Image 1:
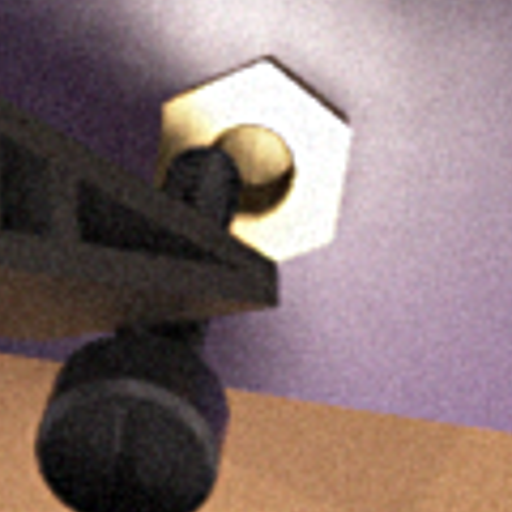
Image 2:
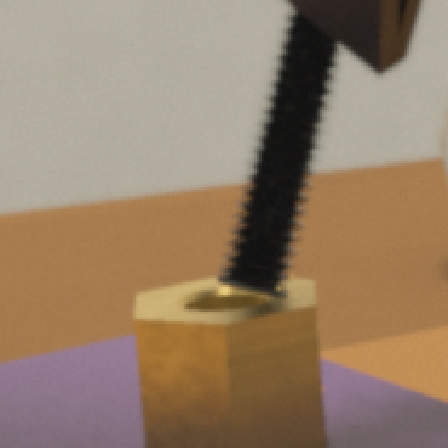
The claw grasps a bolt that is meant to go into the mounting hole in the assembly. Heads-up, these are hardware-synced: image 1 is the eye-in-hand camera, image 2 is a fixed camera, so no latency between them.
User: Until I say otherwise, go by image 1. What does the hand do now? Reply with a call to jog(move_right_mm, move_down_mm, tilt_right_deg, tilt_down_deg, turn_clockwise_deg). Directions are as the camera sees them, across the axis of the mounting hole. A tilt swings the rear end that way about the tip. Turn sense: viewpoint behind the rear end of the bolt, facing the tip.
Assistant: jog(2.7, -0.3, 3, -20, 0)
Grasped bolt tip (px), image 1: (204, 177)
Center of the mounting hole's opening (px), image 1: (247, 172)
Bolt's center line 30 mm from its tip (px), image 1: (128, 450)
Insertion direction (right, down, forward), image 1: [0.16, -0.33, 0.93]
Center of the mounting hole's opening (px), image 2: (225, 299)
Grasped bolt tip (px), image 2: (251, 289)
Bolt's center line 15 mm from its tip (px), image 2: (307, 63)
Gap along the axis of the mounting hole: 0.9 mm
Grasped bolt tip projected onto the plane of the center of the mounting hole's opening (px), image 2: (252, 304)
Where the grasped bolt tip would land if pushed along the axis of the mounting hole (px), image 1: (205, 176)

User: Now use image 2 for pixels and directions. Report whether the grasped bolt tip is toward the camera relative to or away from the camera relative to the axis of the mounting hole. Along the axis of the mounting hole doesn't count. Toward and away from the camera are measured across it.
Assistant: Toward

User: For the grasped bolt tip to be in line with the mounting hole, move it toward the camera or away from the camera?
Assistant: Away
